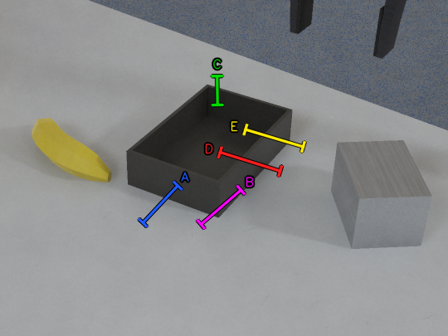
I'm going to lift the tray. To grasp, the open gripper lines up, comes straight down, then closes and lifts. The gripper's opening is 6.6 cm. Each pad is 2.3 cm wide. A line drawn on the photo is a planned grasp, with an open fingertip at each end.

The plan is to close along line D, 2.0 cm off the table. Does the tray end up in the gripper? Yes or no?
Yes
